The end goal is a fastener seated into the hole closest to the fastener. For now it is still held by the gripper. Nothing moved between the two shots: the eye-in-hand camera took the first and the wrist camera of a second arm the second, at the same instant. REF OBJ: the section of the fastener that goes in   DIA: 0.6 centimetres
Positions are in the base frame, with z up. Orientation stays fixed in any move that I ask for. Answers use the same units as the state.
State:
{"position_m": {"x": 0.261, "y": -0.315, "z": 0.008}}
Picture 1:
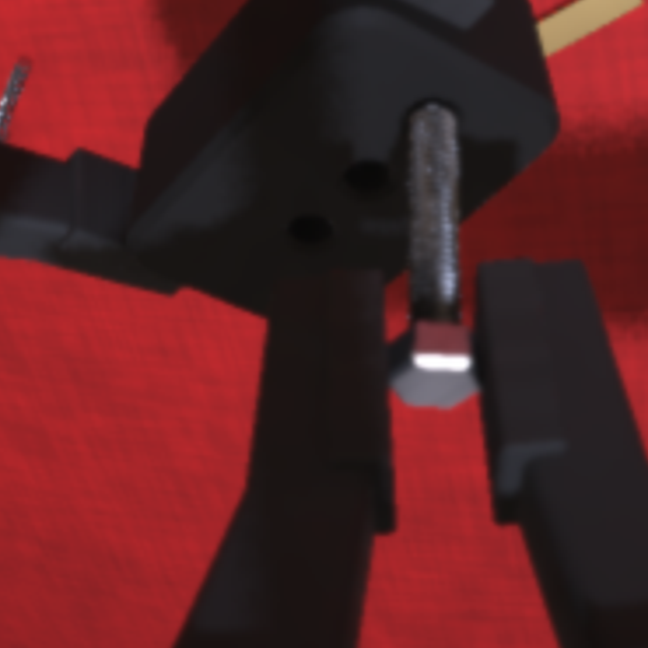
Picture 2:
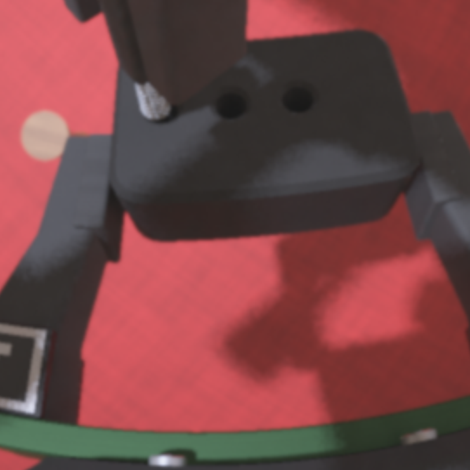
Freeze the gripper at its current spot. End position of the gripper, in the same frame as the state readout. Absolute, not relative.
{"x": 0.261, "y": -0.315, "z": 0.008}
